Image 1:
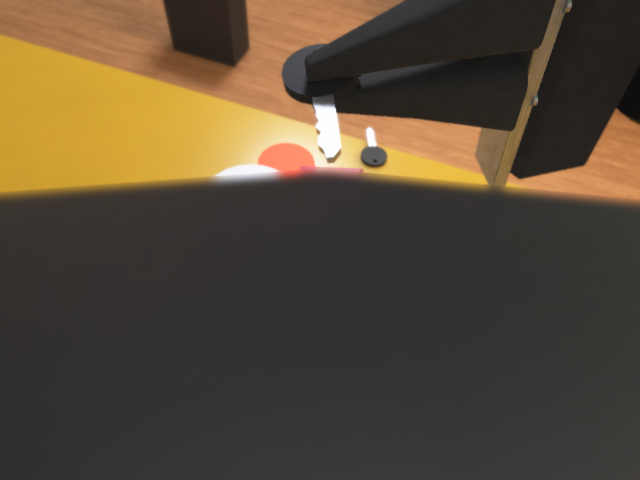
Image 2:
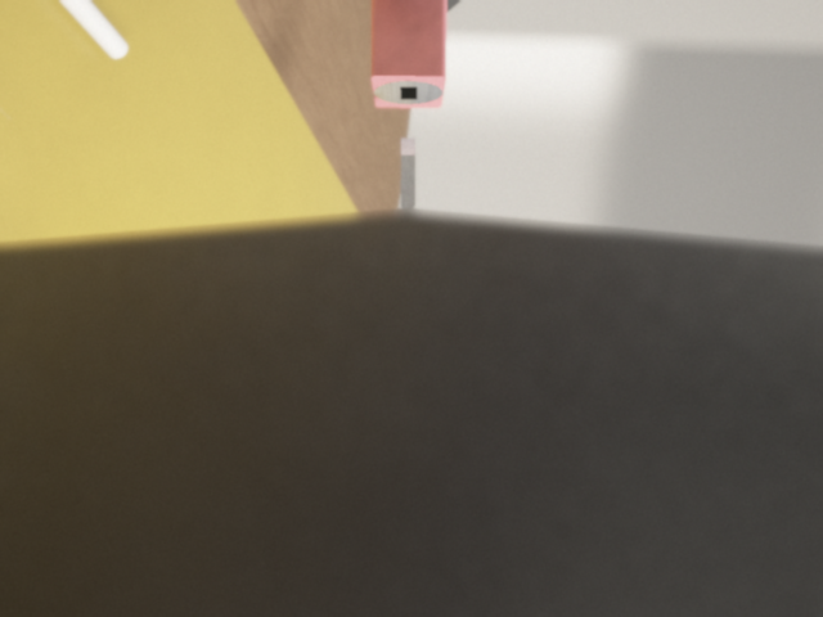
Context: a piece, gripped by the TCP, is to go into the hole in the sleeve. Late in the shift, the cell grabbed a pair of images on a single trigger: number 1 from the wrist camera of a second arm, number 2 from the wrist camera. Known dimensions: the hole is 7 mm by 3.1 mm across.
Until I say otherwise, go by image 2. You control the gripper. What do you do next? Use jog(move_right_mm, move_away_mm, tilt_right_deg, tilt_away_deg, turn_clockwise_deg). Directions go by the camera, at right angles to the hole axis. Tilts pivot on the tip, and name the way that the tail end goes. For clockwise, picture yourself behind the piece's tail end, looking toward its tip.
jog(0.1, -1.9, 0, -13, 0)

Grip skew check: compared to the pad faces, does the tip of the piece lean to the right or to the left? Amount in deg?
0°

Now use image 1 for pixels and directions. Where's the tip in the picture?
(330, 160)

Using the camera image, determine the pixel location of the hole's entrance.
(333, 182)

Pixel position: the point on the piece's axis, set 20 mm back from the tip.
(324, 109)

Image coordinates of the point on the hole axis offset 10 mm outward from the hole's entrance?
(338, 153)

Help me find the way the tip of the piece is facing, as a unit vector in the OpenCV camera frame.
[0.08, 0.85, -0.52]

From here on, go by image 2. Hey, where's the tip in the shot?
(408, 138)

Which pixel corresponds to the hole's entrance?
(408, 93)

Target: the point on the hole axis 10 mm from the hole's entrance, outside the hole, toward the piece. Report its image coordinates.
(408, 148)

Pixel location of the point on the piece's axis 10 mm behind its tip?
(407, 193)

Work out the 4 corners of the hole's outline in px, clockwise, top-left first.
(400, 86), (417, 86), (417, 99), (400, 99)

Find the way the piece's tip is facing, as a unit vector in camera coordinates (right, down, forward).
[0.01, -0.97, -0.23]

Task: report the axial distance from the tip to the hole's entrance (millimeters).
7.7

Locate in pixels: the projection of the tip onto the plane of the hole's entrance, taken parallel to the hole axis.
(408, 96)

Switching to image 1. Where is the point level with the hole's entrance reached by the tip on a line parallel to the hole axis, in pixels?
(326, 182)
